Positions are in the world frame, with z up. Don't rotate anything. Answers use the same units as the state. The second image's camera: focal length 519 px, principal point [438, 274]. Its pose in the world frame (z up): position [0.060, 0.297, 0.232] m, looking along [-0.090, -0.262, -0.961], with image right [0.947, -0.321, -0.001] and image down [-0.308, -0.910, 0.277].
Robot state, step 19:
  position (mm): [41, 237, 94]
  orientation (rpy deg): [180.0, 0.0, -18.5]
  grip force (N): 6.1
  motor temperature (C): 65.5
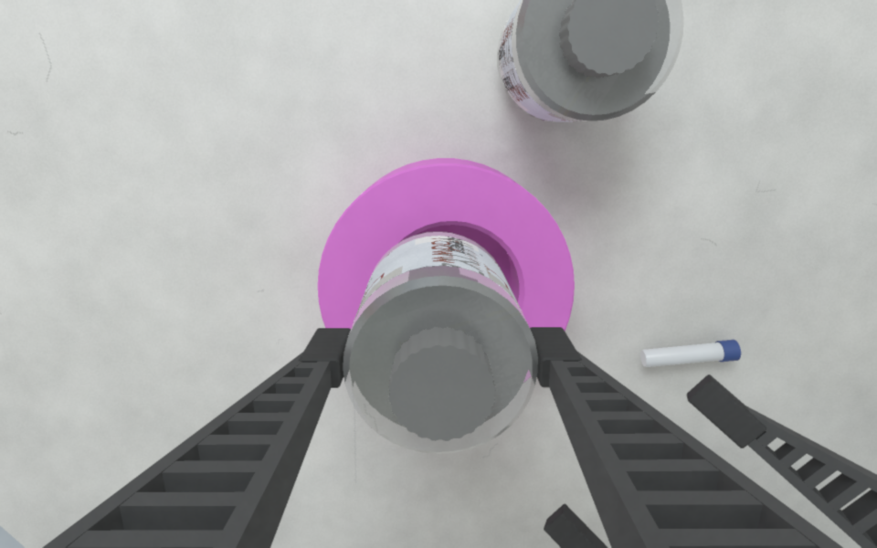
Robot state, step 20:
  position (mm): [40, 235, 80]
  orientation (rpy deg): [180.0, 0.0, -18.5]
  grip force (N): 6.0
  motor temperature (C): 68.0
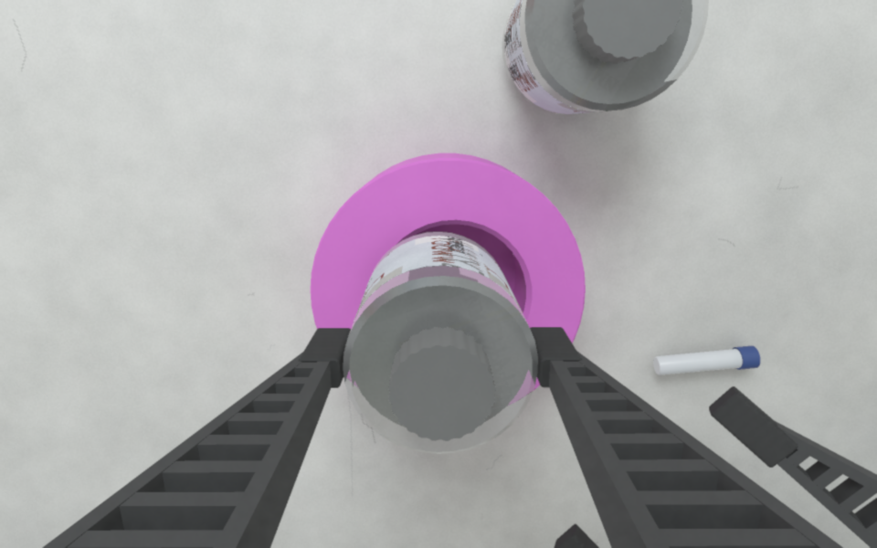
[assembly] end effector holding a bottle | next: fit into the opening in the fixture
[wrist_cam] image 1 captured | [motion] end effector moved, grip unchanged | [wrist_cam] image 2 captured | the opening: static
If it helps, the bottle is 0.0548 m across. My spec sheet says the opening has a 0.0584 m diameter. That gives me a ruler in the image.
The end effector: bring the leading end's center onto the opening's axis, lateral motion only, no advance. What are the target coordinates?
[46, 233, 80]

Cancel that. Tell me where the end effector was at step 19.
[41, 237, 94]
